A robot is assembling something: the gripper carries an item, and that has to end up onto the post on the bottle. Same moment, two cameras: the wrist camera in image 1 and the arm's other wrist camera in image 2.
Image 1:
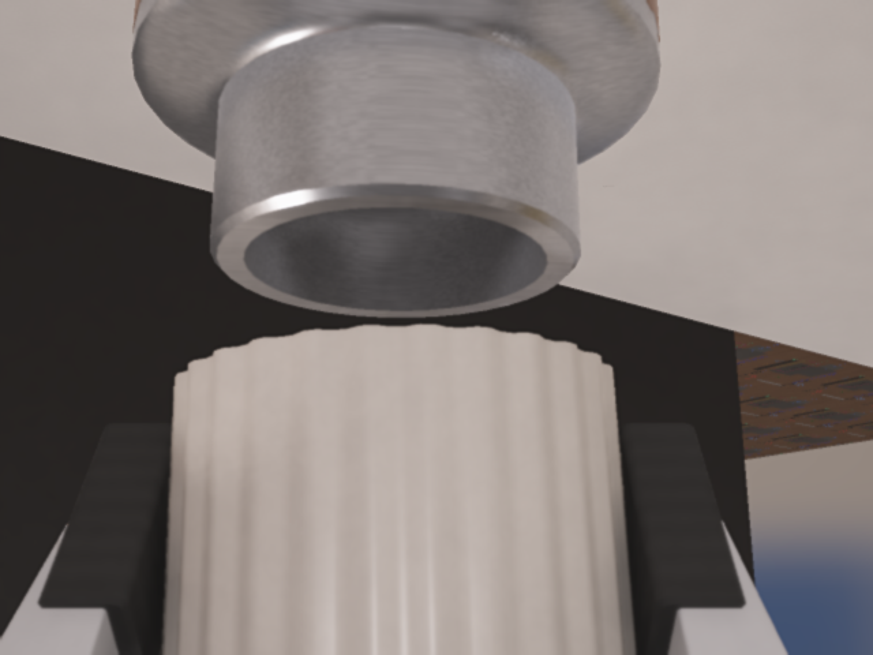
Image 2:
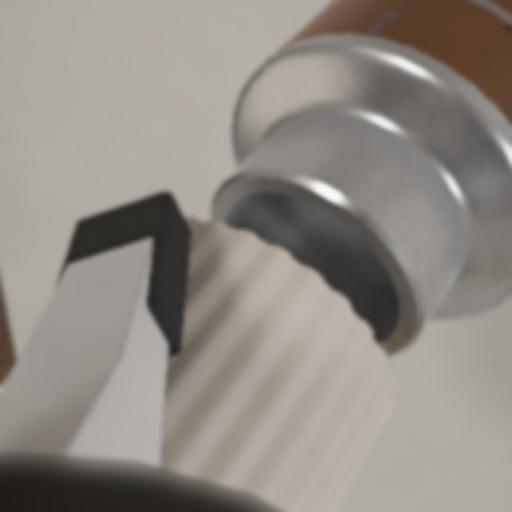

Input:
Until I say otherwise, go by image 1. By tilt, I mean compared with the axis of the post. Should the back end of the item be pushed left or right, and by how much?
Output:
Left, 2°
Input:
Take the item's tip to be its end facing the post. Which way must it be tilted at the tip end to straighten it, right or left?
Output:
right
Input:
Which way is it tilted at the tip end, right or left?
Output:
left
